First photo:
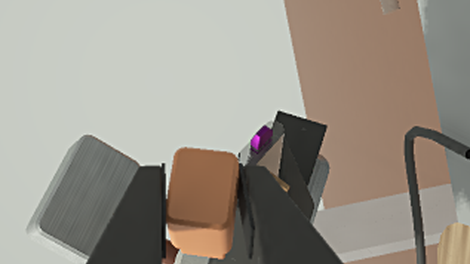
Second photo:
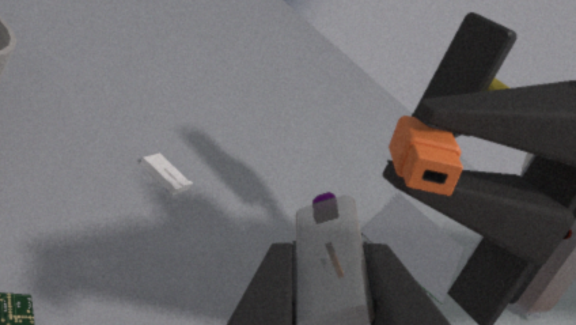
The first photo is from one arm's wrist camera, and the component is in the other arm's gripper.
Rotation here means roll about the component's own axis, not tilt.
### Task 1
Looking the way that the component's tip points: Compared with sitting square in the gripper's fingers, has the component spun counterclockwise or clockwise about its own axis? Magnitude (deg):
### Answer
20.2° counterclockwise
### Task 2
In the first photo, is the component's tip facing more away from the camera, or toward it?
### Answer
toward
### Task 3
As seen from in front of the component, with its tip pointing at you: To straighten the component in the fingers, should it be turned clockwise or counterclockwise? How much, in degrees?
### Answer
20.2° counterclockwise
